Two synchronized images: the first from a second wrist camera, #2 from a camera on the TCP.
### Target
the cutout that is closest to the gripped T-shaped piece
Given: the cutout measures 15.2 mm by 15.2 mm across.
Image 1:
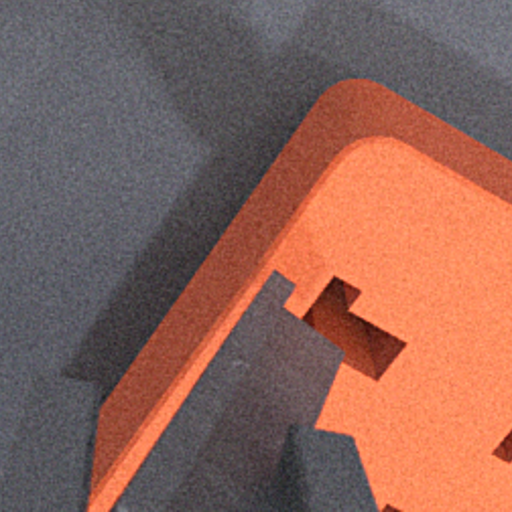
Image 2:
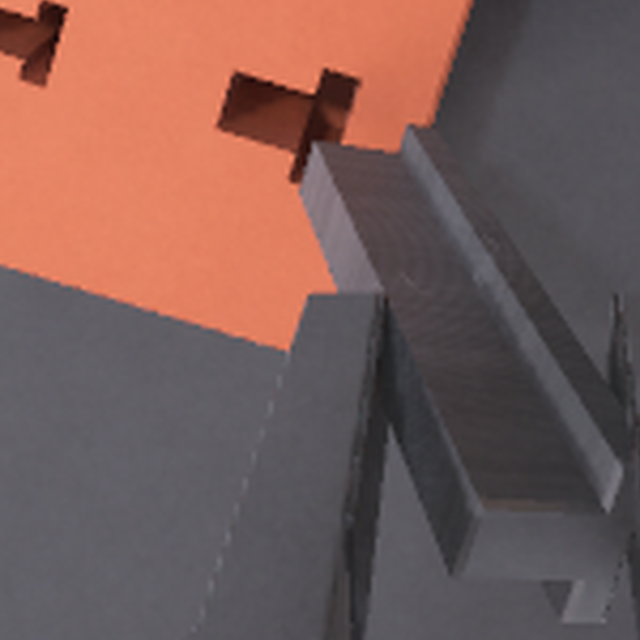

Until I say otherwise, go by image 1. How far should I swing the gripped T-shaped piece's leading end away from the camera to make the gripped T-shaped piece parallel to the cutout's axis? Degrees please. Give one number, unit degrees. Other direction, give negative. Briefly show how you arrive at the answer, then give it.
Leading end at (290, 336)
30 mm back along its center line: (230, 447)
If it were straight, that would be at (309, 496)
The difference has a component of 47.2 px nearer to the camera
At about 7.55 px/mm, that's 47.2 / 7.55 = 6.3 mm
Its tail end leans asin(6.3 / 30) = 12° that way, so its leading end points further from the camera
Answer: -12
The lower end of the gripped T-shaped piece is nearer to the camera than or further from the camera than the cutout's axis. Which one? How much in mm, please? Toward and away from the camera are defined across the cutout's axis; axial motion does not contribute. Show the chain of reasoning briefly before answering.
Image 1: leading end at (290, 336), cutout at (348, 338)
Image 2: leading end at (362, 172), cutout at (284, 118)
Let g be the gap along the axis, d the offset away from image 1's camera, and s the offset to the right in image 1
s ≈ -8.0 mm
In image 1 it looks -1.5 mm out along the axis: 0.57 g + 0.82 d + 0.03 s = -1.5
In image 2 it looks 2.5 mm out along the axis: 0.38 g - 0.65 d + 0.66 s = 2.5
Solving: g = 8.2 mm, d = -7.2 mm
Answer: Nearer, 7.2 mm
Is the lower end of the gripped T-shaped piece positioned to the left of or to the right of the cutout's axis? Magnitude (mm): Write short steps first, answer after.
Leading end at (290, 336), cutout at (348, 338)
Gap along the axis ≈ 8.2 mm
Pushed straight in, it lands at (286, 303)
Its miss has a component of 55.9 px to the left
Scale that way ≈ 7.0 px/mm
Offset = 55.9 / 7.0 = 8.0 mm
Answer: Left, 8.0 mm
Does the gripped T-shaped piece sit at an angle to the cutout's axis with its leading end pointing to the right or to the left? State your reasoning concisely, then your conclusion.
Leading end at (290, 336)
30 mm back along its center line: (230, 447)
If it were straight, that would be at (309, 496)
The difference has a component of 69.8 px to the left
At about 9.1 px/mm, that's 69.8 / 9.1 = 7.7 mm
Its tail end leans asin(7.7 / 30) = 15° that way, so its leading end points to the right
Answer: Right
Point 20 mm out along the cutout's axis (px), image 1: (367, 431)
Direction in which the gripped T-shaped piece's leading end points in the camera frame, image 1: [0.33, -0.13, 0.93]
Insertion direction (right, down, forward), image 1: [0.05, -0.30, 0.95]
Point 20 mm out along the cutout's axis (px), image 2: (256, 186)
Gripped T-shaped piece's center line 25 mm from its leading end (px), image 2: (423, 292)
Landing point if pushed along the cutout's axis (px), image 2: (368, 145)
